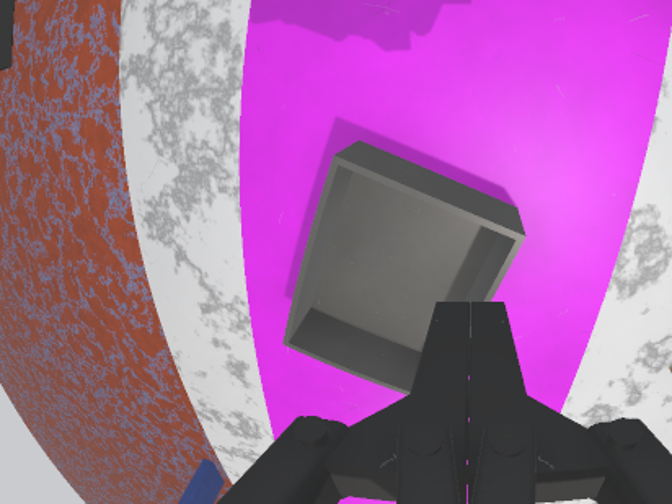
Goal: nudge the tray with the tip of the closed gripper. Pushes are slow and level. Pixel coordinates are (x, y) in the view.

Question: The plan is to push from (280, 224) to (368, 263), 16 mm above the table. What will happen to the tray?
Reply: It slides along with almost no turn.
